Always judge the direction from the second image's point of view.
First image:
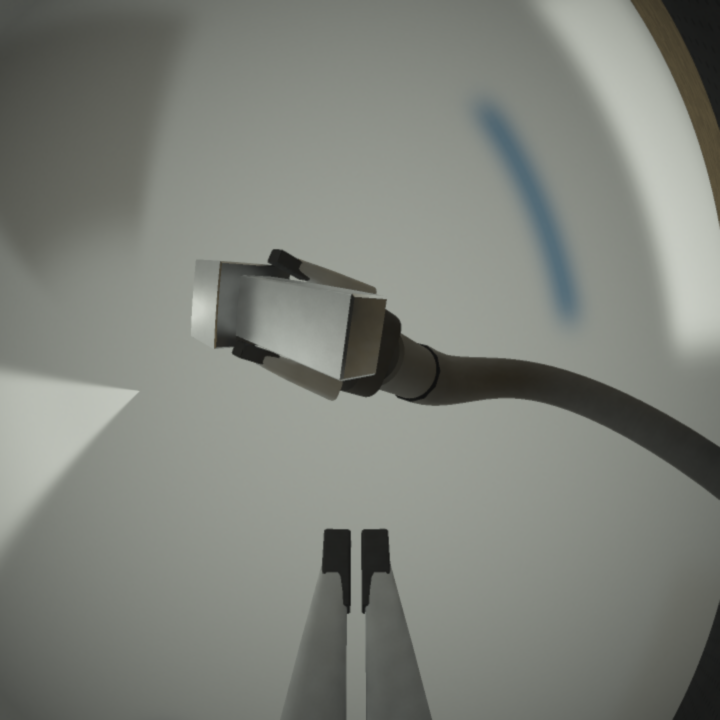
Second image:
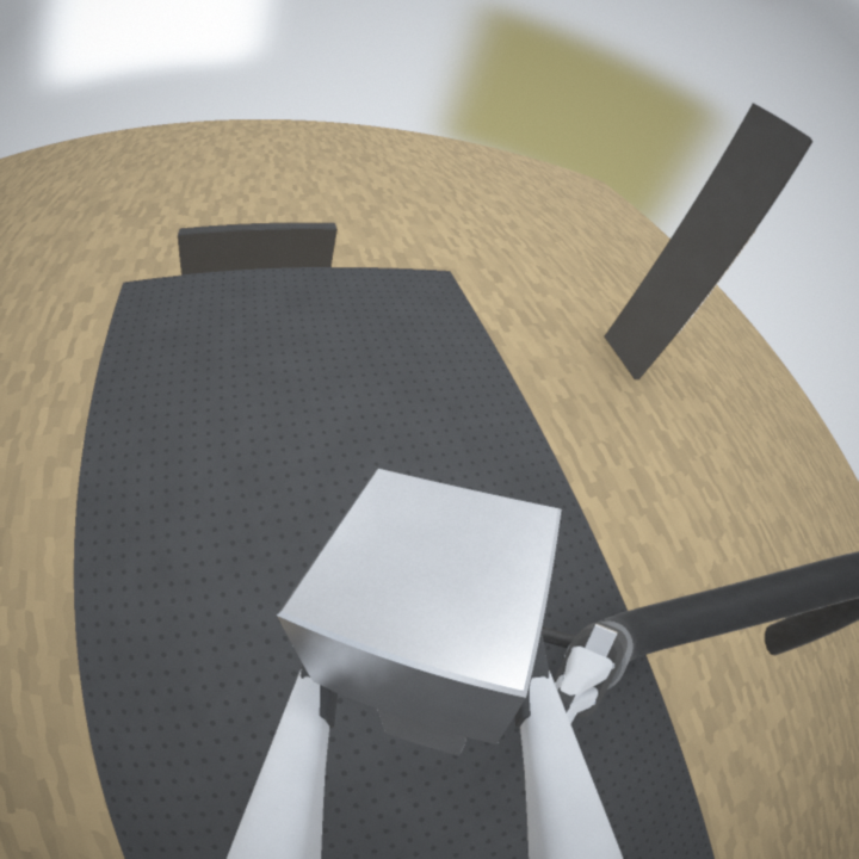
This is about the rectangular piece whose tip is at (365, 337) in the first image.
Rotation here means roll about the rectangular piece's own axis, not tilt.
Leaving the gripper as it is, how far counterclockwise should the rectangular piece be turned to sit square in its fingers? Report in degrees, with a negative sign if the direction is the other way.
+19

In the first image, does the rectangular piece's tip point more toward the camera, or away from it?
toward
